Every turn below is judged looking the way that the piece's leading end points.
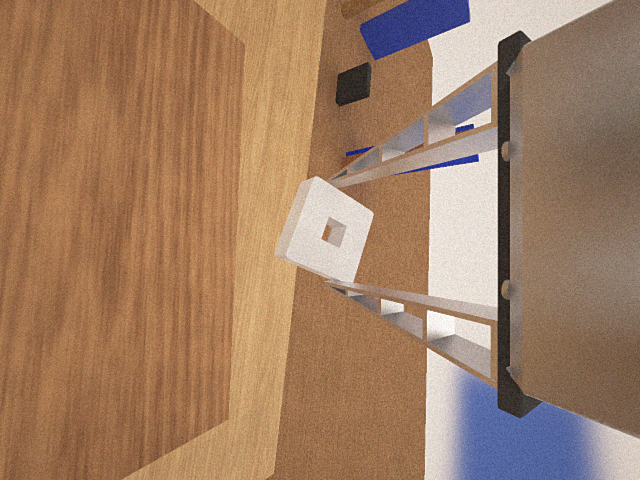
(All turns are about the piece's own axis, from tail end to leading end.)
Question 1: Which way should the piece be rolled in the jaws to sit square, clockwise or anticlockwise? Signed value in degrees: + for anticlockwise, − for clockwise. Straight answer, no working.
21.3

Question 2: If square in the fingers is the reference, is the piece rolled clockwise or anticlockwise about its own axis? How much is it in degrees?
Clockwise, 21.3°
